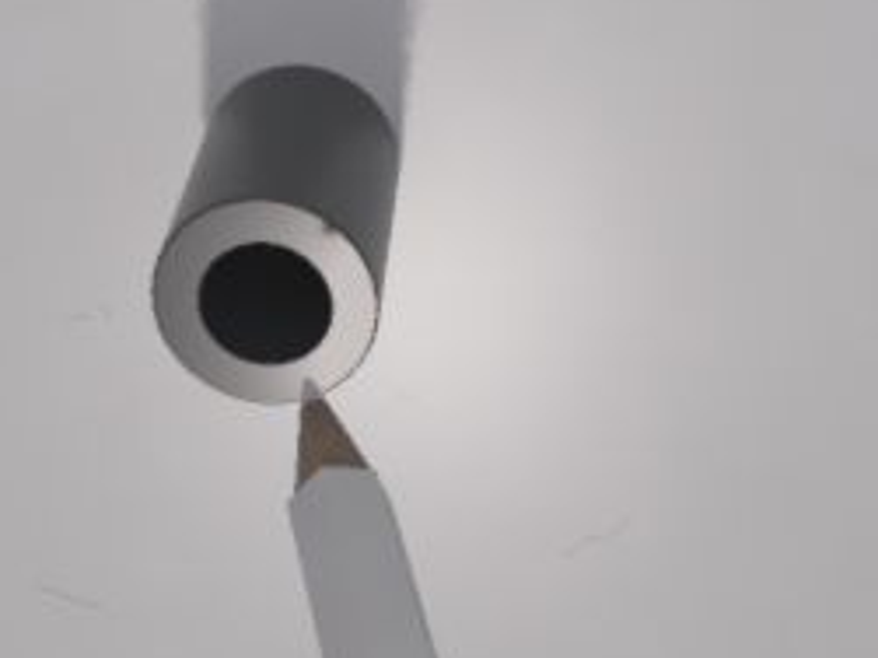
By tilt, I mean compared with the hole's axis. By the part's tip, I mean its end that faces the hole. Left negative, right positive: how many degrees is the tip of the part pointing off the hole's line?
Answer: -16°
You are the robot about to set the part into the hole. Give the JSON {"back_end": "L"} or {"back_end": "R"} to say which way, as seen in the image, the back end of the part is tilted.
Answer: {"back_end": "R"}
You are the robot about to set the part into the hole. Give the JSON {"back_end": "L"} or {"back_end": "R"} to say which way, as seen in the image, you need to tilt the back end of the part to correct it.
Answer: {"back_end": "L"}
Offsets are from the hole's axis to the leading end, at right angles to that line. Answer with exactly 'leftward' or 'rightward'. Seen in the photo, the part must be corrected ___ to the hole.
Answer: leftward
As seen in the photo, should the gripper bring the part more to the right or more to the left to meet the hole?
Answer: It should bring it more to the left.
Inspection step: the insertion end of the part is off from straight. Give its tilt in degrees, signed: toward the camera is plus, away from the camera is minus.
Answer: 7°
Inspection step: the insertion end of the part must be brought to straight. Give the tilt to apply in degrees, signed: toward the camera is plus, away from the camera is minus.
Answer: -7°
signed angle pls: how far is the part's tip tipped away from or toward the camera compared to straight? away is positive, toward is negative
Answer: -7°
